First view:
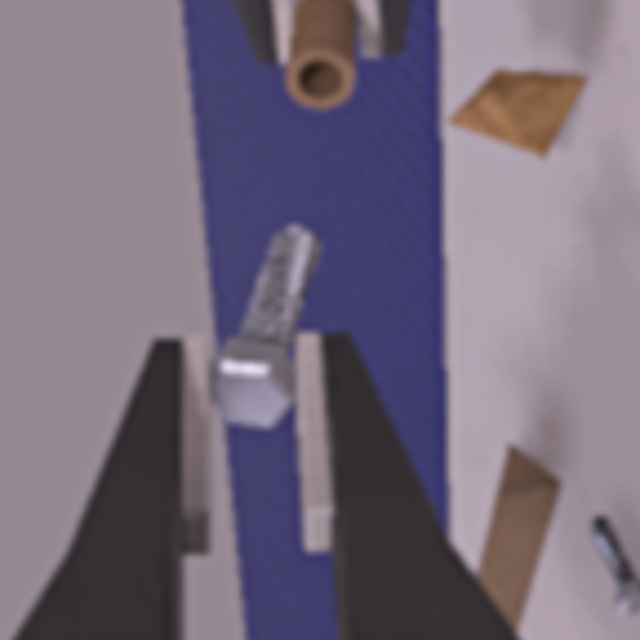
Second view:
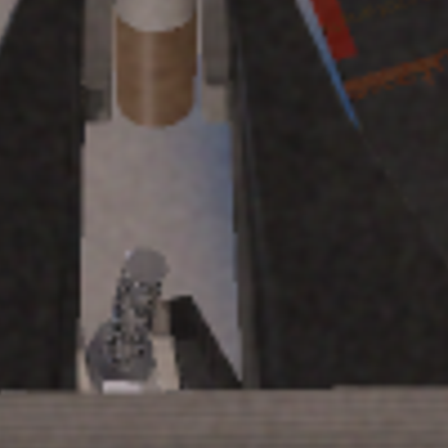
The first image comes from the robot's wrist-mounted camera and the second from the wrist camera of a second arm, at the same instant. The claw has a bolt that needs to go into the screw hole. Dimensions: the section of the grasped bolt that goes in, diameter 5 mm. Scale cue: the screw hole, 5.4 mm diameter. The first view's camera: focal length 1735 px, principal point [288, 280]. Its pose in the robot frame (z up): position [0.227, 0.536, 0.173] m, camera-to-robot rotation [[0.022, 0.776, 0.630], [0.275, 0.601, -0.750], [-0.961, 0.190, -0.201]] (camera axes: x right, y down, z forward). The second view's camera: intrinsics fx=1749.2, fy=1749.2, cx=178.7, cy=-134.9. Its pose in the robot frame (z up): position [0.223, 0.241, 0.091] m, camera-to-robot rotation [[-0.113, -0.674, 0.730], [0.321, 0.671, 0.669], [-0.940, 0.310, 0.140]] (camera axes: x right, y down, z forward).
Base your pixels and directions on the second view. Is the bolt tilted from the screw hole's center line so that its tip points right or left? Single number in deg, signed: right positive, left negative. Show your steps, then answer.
Tip at [146, 265]
20 mm back along its center line: [120, 358]
If it were straight, that would be at [146, 362]
The difference has a component of 26.6 px left
At about 8.38 px/mm, that's 26.6 / 8.38 = 3.2 mm
Its back end leans asin(3.2 / 20) = 9° that way, so its tip points right
=> 9
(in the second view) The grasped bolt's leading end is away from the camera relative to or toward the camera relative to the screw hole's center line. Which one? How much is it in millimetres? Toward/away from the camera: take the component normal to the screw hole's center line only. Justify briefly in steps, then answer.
The second view: tip at [146, 265], screw hole at [155, 96]
The first view: tip at [296, 245], screw hole at [319, 79]
Let g be the gap along the axis, d the offset away from the second view's camera, and s the offset to the right in the second view
s ≈ -1.1 mm
In the second view it looks 18.7 mm out along the axis: 0.64 g - 0.77 d = 18.7
In the first view it looks 17.0 mm out along the axis: 0.54 g + 0.83 d - 0.15 s = 17.0
Solving: g = 30.1 mm, d = 0.7 mm
=> 0.7 mm away
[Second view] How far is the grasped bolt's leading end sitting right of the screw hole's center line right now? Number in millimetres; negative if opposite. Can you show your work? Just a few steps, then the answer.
Tip at [146, 265], screw hole at [155, 96]
Gap along the axis ≈ 30.1 mm
Pushed straight in, it lands at [144, 90]
Its miss has a component of 11.3 px left
Scale that way ≈ 10.02 px/mm
Offset = 11.3 / 10.02 = 1.1 mm
=> -1.1
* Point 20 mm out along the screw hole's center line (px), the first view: [311, 181]
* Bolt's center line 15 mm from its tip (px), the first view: [264, 345]
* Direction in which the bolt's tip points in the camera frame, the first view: [0.21, -0.65, 0.73]
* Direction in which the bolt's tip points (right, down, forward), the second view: [0.17, -0.71, -0.68]
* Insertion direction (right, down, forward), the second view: [0.01, -0.74, -0.68]
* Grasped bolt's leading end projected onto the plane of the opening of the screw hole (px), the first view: [310, 85]
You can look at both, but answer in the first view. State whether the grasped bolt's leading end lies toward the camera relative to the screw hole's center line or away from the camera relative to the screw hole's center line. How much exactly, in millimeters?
0.9 mm away
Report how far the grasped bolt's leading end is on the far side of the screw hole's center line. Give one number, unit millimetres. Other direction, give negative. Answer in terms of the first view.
0.9
